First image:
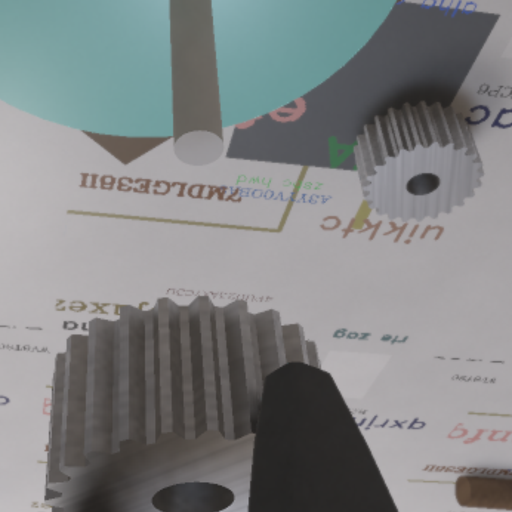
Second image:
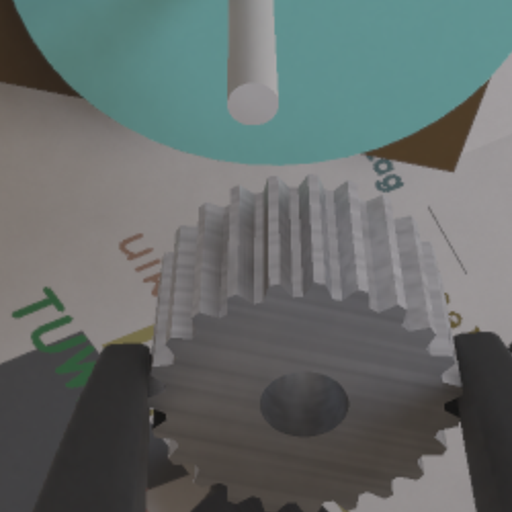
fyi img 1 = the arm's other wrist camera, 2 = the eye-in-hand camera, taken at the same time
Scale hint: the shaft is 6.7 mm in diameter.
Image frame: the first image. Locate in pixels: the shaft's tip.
(198, 148)

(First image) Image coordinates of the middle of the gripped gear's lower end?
(186, 373)

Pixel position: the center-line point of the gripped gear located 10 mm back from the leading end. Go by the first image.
(191, 458)

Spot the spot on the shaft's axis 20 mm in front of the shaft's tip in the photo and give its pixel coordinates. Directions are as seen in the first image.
(206, 270)

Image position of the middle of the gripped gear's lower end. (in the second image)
(299, 287)

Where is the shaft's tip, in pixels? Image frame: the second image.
(253, 104)

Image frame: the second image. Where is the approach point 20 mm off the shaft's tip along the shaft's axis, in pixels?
(255, 212)

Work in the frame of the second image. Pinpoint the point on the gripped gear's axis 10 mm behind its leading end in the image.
(302, 366)

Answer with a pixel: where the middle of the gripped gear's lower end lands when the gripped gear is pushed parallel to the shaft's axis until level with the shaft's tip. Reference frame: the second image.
(287, 103)

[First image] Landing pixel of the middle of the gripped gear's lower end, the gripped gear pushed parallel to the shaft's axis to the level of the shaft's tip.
(179, 167)
